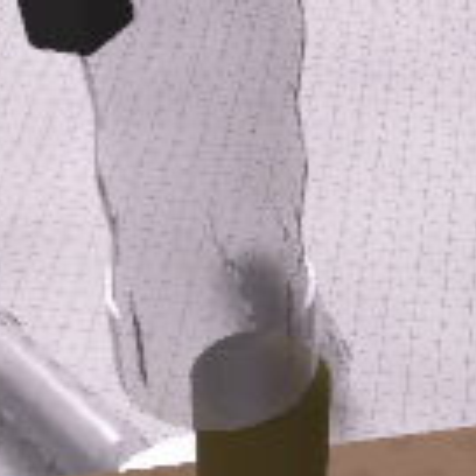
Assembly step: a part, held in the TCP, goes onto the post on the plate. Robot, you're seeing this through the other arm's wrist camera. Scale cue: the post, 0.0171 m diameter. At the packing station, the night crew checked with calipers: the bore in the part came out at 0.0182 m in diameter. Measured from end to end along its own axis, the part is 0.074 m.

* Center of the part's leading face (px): (216, 363)
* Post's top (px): (260, 366)
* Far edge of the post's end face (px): (258, 329)
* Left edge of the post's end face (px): (201, 367)
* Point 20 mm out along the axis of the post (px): (257, 214)
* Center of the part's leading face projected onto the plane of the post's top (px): (217, 376)
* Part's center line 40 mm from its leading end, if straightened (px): (199, 15)
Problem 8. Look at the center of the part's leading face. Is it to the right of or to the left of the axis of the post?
Left
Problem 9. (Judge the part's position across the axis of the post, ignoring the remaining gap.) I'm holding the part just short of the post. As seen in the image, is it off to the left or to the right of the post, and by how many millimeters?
To the left, 5.2 mm
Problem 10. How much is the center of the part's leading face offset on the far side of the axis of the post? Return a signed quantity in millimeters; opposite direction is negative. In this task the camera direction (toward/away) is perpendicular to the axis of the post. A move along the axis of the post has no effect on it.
-1.7
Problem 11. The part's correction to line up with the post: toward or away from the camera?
Away
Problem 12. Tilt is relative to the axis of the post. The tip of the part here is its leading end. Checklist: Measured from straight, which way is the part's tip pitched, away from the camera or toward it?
The tip is pitched 2° away from the camera.
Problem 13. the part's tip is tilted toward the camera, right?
no
